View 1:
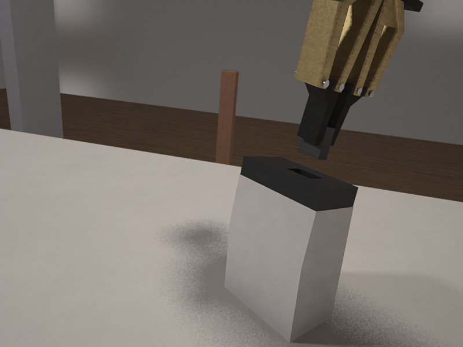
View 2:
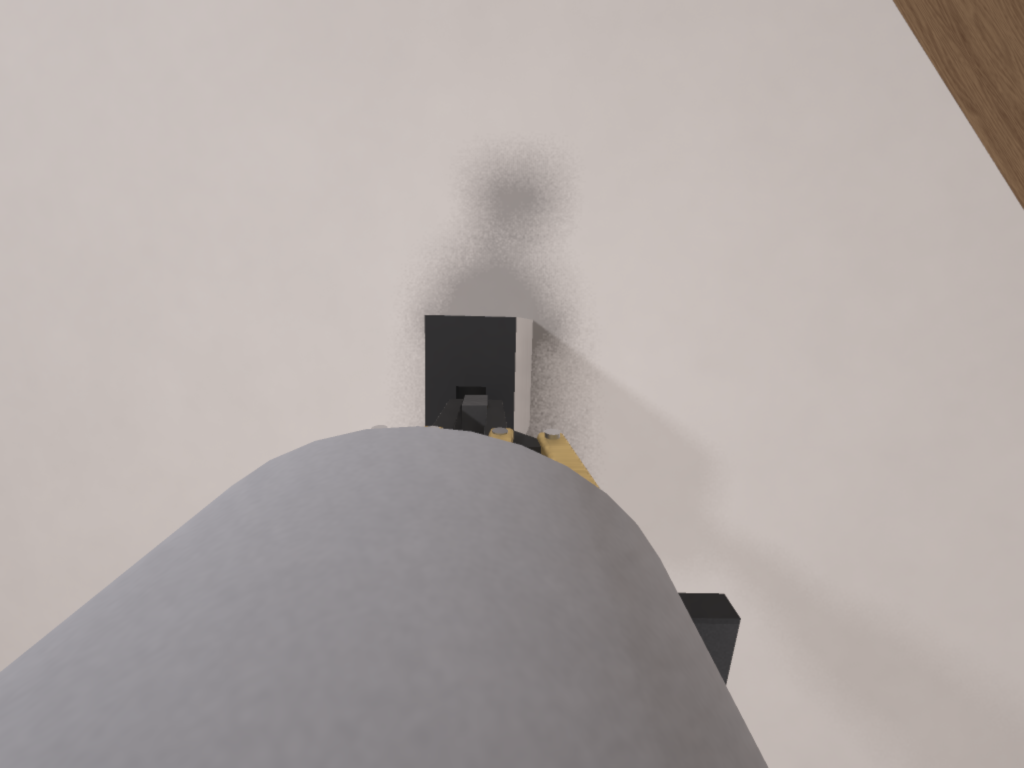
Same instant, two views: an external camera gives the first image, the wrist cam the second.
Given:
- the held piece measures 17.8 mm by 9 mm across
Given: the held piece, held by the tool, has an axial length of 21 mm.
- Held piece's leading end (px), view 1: (311, 155)
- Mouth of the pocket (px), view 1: (304, 173)
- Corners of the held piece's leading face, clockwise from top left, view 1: (297, 151), (306, 152), (326, 159), (318, 159)
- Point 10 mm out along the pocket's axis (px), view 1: (308, 159)
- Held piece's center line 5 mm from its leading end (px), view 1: (313, 148)
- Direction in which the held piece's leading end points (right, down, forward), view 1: [-0.22, 0.95, 0.22]
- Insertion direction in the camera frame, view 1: [-0.19, 0.95, 0.25]
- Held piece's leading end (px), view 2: (476, 416)
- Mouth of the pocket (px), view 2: (470, 411)
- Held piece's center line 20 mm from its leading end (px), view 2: (474, 428)
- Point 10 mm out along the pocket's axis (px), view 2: (468, 416)
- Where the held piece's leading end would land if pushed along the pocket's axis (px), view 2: (478, 410)
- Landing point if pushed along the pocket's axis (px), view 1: (307, 173)
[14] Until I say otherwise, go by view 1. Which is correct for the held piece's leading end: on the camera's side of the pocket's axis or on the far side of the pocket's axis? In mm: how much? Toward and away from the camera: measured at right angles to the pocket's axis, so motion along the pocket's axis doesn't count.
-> Far side, 2.8 mm
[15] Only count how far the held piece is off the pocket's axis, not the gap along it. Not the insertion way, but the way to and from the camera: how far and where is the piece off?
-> 2.8 mm too far from the camera
